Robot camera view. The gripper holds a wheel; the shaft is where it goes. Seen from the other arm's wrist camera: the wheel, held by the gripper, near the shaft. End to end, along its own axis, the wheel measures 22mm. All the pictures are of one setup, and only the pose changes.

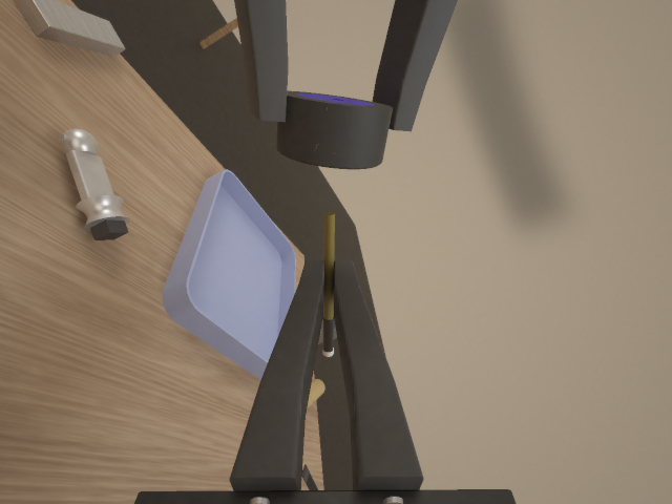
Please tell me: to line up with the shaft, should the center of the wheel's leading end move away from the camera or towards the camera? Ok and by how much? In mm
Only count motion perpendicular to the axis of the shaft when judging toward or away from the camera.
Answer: 0.2 mm towards

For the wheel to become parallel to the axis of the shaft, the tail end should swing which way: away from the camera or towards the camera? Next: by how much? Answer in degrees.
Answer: 3° towards
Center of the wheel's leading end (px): x=329, y=154
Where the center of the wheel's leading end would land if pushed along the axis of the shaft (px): x=329, y=212

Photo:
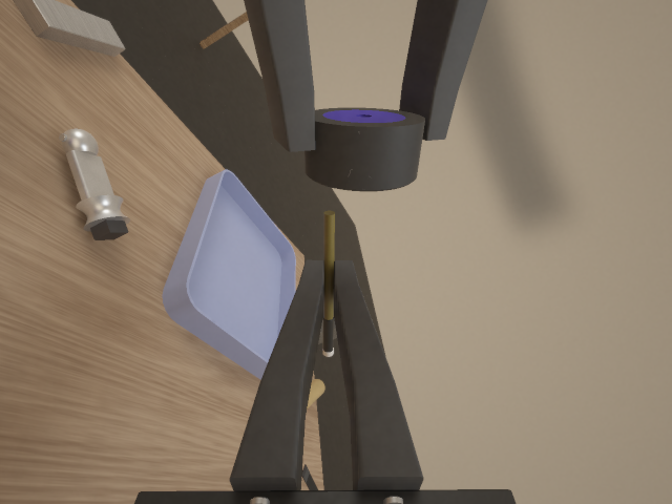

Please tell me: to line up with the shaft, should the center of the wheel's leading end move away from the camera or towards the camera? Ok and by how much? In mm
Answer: 9.7 mm away

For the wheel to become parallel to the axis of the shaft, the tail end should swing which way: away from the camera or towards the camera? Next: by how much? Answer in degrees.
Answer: 1° towards
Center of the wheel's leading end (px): x=360, y=172
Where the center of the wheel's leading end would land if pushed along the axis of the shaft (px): x=357, y=222

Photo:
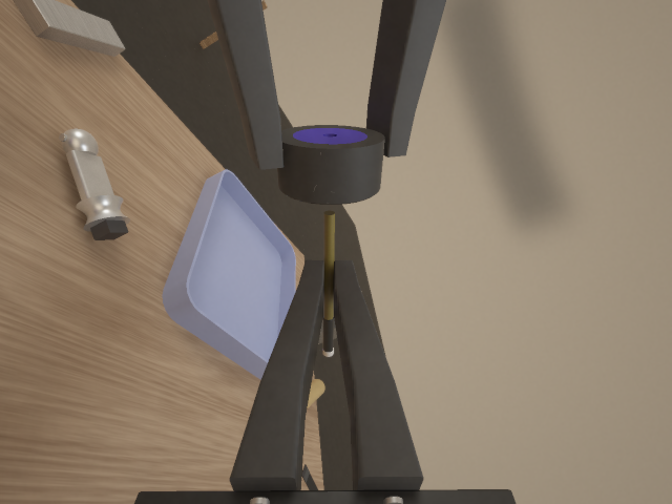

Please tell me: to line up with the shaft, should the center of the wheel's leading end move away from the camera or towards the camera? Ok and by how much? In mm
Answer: 0.0 mm

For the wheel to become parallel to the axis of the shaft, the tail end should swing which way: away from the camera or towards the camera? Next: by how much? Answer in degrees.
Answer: 0°
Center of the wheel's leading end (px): x=329, y=185
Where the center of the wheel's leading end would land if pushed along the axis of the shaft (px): x=329, y=212

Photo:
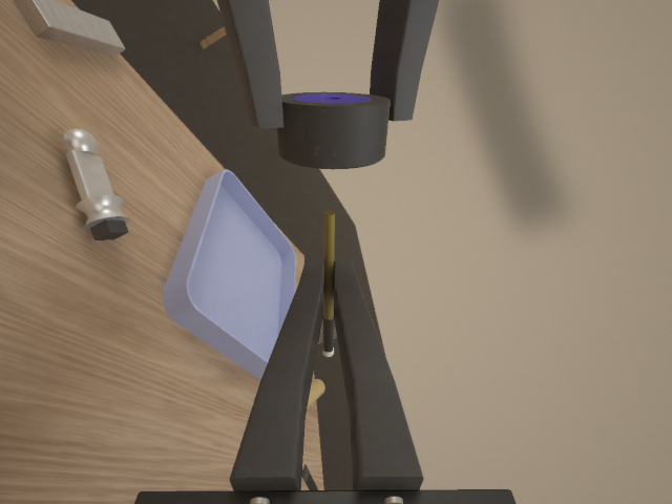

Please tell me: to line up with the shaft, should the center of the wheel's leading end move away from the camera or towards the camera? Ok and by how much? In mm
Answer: 0.7 mm towards

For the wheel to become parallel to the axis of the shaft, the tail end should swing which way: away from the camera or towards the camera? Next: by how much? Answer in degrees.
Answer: 0°
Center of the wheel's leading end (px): x=332, y=153
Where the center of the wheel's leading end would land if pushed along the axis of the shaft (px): x=331, y=212

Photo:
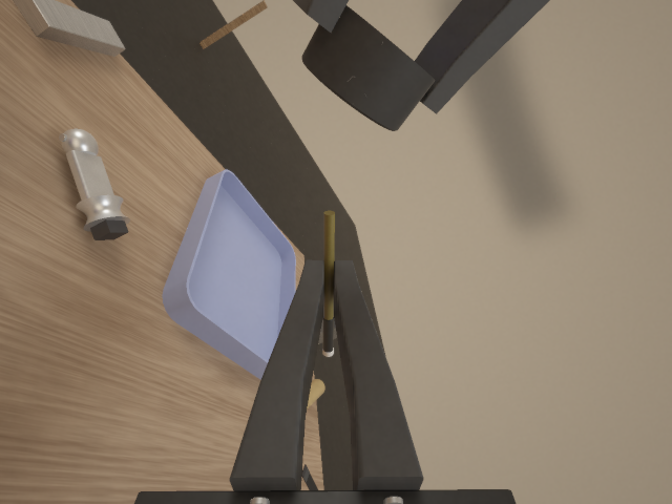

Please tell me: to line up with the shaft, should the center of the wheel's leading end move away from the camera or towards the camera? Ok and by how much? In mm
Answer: 1.2 mm away

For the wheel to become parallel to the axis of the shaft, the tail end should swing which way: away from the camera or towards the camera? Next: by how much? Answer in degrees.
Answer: 4° away
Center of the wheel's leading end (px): x=350, y=95
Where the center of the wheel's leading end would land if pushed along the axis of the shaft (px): x=346, y=214

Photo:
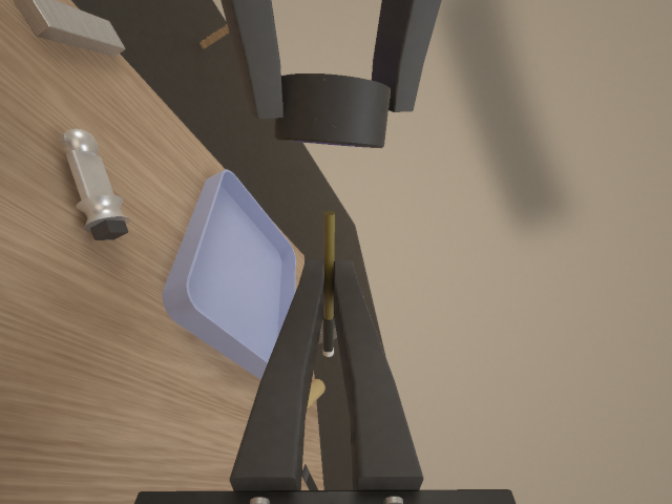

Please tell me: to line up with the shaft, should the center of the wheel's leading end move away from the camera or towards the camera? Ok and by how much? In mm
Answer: 1.3 mm away

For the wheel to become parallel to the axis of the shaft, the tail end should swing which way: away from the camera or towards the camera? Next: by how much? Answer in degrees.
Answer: 14° towards
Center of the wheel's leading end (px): x=329, y=144
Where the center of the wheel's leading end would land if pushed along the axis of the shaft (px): x=329, y=214

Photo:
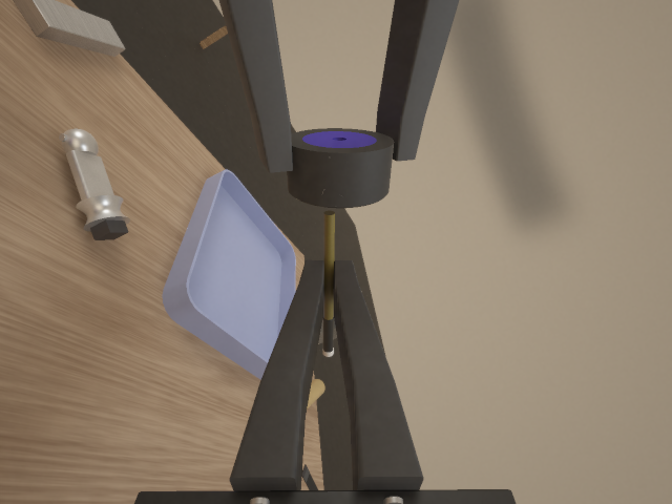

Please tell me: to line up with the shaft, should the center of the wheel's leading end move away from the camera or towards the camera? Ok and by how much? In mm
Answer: 0.3 mm towards

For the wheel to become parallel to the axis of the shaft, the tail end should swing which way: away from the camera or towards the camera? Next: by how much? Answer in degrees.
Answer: 0°
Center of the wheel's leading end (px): x=338, y=188
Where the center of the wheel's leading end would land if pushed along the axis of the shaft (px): x=337, y=212

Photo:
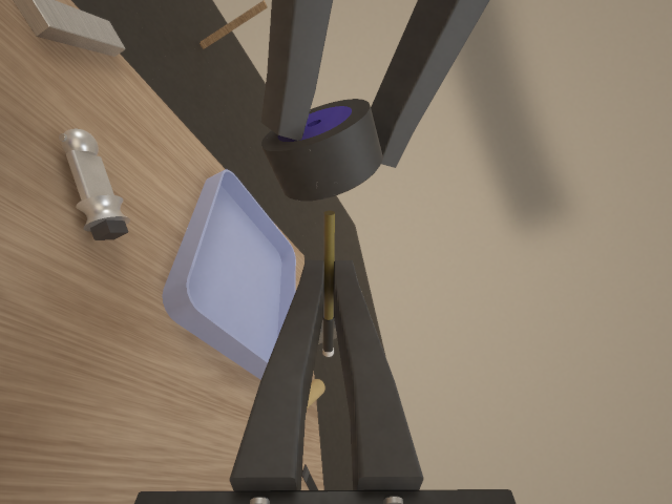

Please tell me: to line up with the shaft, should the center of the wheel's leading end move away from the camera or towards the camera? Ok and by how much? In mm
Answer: 2.3 mm away

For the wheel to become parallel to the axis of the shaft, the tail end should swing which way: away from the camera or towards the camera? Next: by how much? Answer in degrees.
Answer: 7° away
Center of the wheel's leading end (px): x=331, y=172
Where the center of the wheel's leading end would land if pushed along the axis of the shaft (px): x=331, y=214
